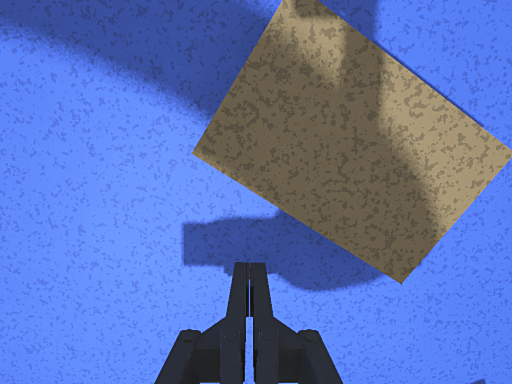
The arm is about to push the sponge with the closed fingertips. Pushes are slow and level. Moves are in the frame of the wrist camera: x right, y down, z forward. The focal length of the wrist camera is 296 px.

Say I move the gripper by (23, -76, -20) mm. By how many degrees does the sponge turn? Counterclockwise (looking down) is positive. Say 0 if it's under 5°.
-35
